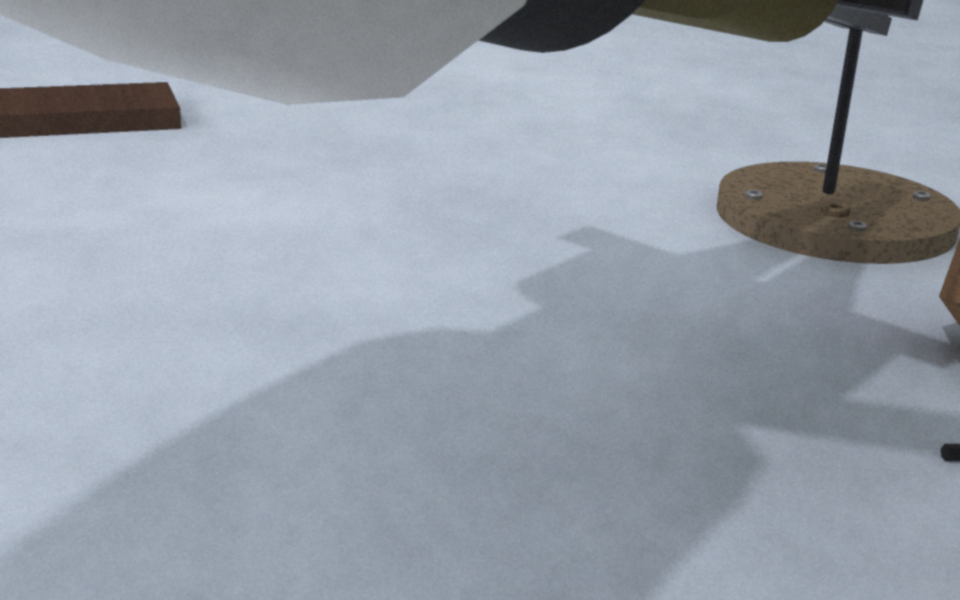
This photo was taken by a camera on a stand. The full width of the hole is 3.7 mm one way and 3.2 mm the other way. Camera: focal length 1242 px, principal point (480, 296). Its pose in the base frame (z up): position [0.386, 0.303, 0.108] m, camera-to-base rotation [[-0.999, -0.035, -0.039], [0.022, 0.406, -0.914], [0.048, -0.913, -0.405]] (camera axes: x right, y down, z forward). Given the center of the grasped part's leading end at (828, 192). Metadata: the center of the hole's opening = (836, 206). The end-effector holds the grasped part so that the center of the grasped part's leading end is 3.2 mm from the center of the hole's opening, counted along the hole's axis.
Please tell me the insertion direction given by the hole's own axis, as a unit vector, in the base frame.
[0.00, 0.00, -1.00]
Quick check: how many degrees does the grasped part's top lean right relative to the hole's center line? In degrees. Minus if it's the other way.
0
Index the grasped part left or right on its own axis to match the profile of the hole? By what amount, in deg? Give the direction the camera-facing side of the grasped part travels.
Hard to tell from this view: probably between 8° left and 28° right. A closer look or another angle would help.
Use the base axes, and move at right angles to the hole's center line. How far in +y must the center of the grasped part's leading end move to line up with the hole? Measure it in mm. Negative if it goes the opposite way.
0.4
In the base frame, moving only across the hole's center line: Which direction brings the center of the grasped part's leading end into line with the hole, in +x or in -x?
-x
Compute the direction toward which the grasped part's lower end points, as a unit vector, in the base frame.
[0.00, 0.00, -1.00]
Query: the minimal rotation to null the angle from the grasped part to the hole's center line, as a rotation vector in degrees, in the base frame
[0, 0, 0]
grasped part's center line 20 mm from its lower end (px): (841, 114)
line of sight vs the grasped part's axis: 72°
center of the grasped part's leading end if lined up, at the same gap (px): (838, 193)
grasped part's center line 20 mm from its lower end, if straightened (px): (841, 114)
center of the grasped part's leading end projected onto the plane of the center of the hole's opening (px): (826, 205)
